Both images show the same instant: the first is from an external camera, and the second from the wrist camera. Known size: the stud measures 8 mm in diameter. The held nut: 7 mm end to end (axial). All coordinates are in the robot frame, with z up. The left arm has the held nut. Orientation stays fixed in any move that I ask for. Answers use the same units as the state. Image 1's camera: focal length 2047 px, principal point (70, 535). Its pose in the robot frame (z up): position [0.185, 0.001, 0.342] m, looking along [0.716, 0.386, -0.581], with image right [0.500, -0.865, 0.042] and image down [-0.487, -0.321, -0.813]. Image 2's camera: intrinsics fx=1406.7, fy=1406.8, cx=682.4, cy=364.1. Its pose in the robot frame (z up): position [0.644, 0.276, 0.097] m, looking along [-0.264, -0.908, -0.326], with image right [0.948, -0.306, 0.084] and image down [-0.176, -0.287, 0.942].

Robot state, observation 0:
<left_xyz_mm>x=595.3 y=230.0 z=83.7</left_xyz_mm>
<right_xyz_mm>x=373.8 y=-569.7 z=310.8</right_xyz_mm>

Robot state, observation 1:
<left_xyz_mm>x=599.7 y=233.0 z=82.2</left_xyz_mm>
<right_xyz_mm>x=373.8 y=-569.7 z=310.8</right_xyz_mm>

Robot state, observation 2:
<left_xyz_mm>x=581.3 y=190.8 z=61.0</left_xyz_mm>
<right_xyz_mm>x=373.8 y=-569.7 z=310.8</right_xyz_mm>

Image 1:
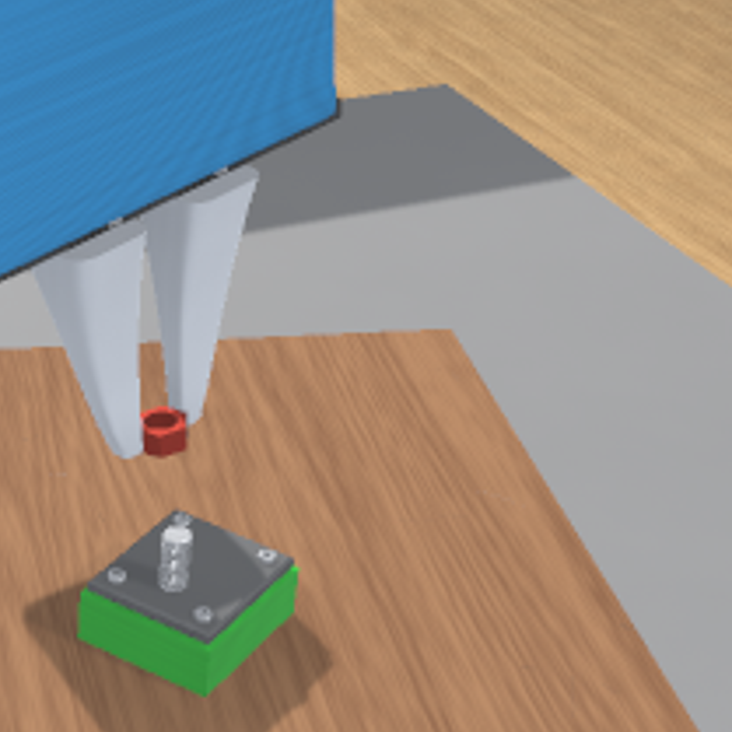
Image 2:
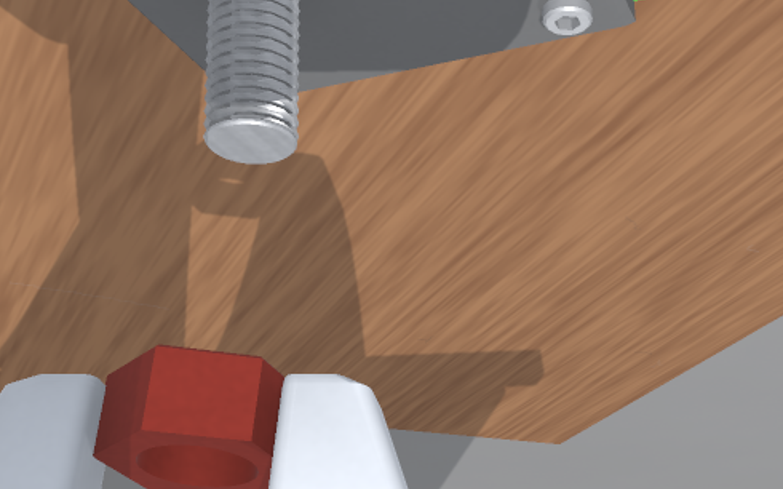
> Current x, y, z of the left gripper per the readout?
x=581.3 y=190.8 z=61.0
